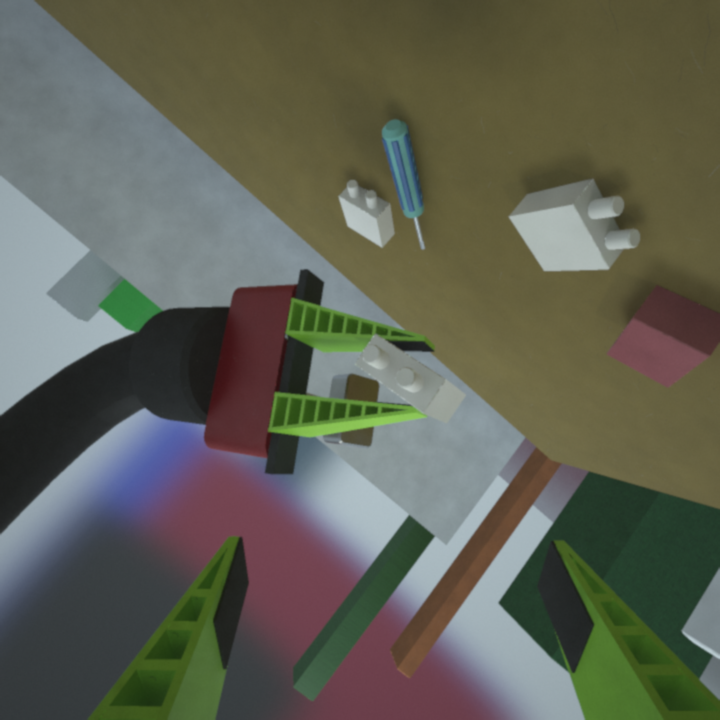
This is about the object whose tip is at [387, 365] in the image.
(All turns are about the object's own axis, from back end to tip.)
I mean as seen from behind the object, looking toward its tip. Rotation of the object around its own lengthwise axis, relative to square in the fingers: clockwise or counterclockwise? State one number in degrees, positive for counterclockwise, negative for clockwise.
29
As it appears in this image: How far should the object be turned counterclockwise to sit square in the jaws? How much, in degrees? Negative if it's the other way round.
29
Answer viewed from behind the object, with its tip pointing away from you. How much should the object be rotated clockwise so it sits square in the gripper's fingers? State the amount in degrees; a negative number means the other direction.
29
